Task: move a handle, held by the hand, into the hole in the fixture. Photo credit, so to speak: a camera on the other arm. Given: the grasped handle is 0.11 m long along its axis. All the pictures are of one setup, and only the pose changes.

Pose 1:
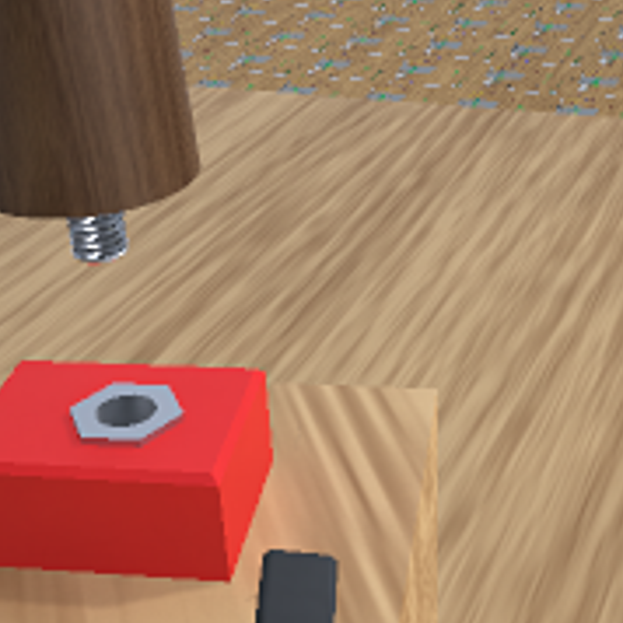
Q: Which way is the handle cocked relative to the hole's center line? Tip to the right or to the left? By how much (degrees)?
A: 0 degrees
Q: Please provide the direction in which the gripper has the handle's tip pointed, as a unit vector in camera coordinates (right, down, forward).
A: [0.06, 0.85, 0.53]

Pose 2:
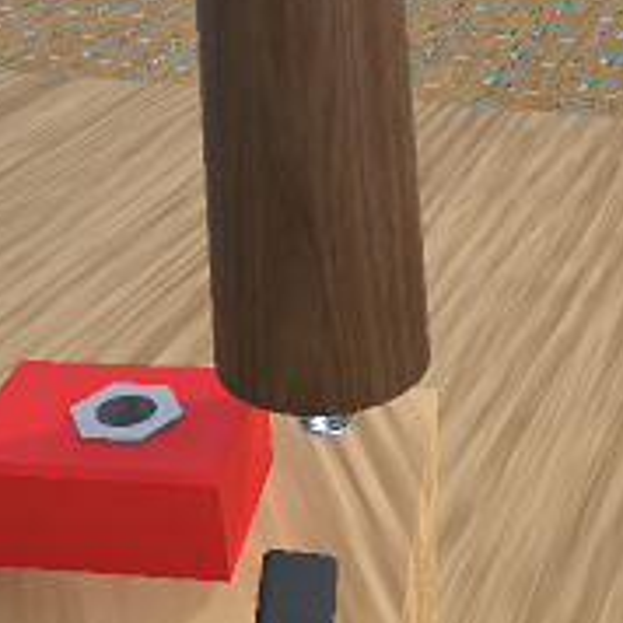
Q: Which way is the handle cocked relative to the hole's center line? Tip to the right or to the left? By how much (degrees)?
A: 0 degrees
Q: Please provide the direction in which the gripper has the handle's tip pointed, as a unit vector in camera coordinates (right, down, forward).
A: [0.06, 0.82, 0.57]

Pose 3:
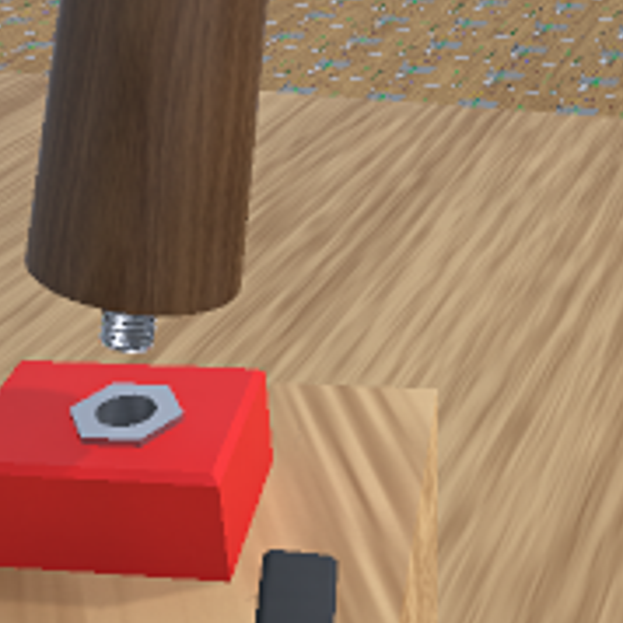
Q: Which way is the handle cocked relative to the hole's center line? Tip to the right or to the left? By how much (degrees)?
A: left, 14 degrees
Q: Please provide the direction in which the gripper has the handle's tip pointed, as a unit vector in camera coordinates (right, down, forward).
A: [-0.17, 0.87, 0.47]

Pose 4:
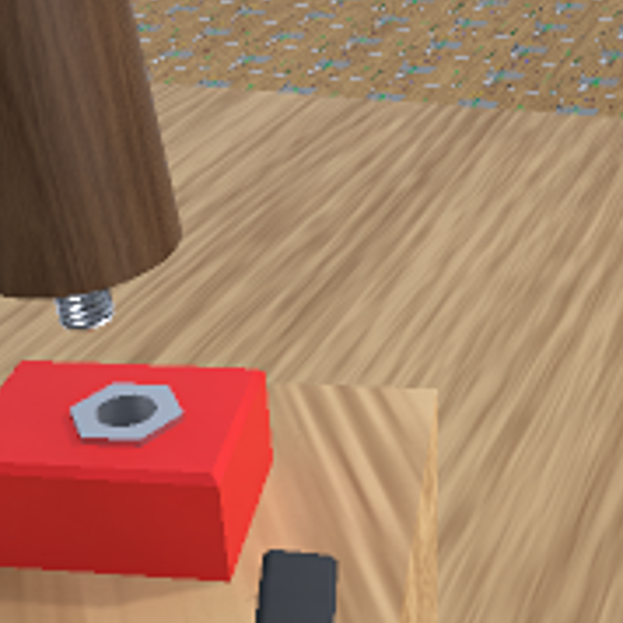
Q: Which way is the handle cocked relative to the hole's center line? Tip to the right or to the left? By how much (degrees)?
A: right, 2 degrees
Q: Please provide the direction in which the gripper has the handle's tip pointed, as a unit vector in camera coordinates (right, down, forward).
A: [0.08, 0.83, 0.55]

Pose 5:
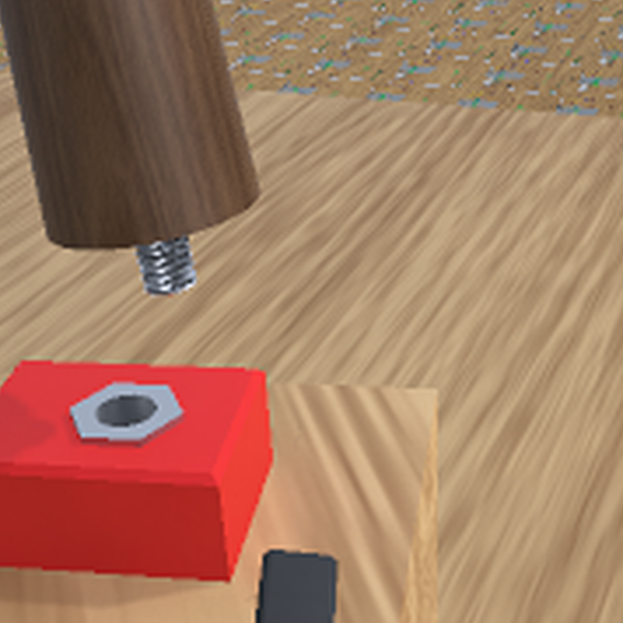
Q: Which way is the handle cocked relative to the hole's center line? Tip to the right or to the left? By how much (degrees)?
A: right, 5 degrees
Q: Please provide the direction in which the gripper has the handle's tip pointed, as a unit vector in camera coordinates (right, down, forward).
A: [0.17, 0.88, 0.45]

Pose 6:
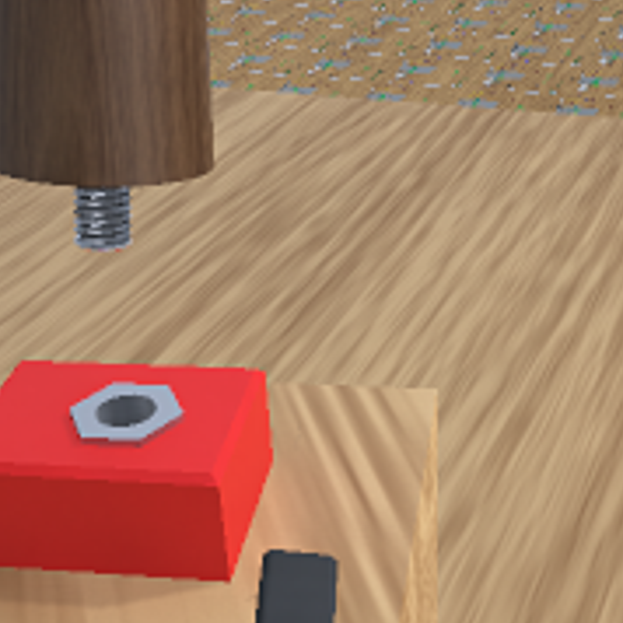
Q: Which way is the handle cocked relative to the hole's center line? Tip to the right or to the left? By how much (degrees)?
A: left, 8 degrees
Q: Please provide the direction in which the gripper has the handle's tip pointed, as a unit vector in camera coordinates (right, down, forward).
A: [-0.05, 0.92, 0.40]

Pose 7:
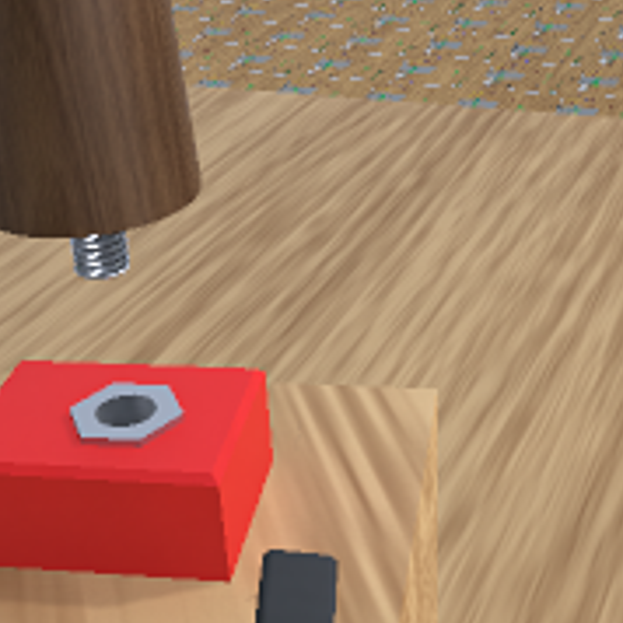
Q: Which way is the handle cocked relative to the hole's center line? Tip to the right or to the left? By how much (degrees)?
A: 0 degrees
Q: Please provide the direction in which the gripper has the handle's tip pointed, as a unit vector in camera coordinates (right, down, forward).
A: [0.06, 0.85, 0.53]

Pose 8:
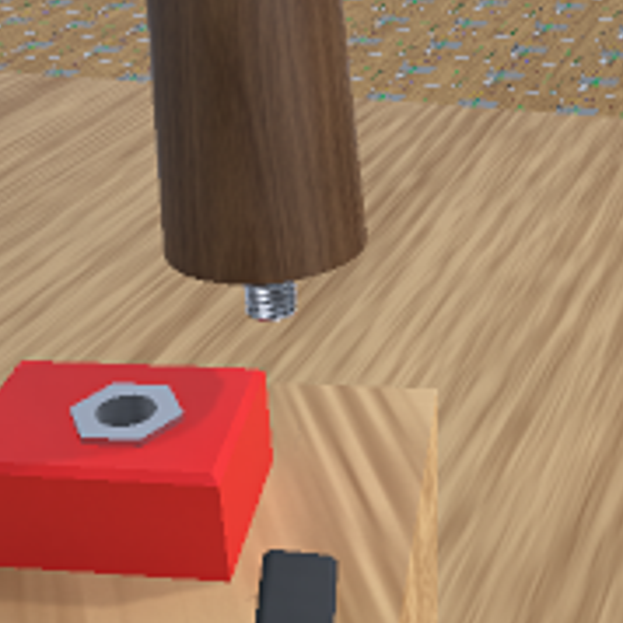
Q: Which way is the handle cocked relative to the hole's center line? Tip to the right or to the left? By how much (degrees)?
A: 0 degrees
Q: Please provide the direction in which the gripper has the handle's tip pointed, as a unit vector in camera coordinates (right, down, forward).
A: [0.06, 0.86, 0.50]
